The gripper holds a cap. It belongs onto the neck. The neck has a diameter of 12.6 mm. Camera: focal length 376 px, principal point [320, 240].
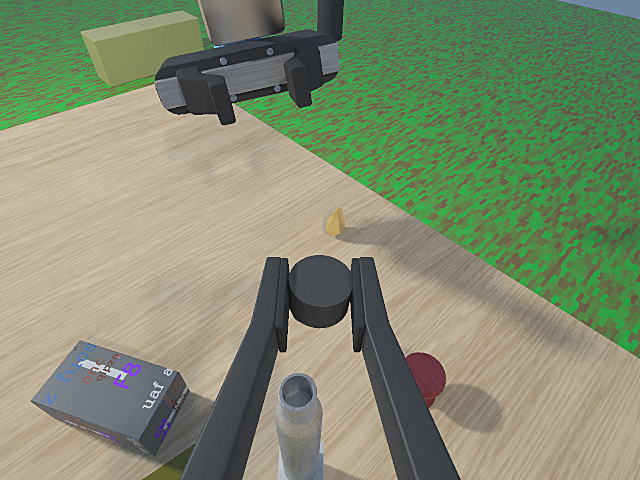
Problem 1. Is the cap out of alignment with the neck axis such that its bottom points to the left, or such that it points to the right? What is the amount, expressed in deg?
2° left
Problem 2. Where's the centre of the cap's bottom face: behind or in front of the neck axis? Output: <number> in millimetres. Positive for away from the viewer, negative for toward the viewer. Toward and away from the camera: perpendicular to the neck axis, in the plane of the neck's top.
+18.9
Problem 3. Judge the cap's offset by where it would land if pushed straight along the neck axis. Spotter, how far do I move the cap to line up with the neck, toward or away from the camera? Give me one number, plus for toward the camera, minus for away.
+18.9 mm
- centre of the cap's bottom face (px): [318, 302]
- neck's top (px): [297, 391]
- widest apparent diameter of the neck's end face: 39 px
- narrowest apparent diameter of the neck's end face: 38 px
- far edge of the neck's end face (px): [298, 372]
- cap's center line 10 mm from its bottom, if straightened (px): [319, 282]
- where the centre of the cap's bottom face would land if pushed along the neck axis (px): [317, 338]
